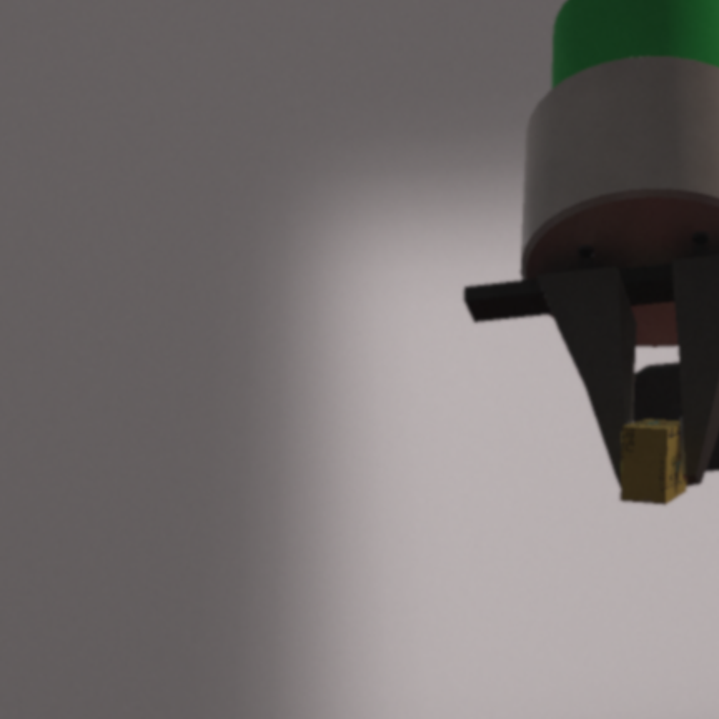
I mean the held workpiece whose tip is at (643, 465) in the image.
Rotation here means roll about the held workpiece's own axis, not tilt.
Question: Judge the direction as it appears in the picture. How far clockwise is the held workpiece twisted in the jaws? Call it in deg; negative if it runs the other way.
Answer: +8
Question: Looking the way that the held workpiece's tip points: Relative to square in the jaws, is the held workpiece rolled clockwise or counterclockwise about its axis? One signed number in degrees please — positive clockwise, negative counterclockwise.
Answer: -8
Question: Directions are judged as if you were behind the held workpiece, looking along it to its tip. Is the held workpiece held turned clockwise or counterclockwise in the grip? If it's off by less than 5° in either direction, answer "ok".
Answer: counterclockwise
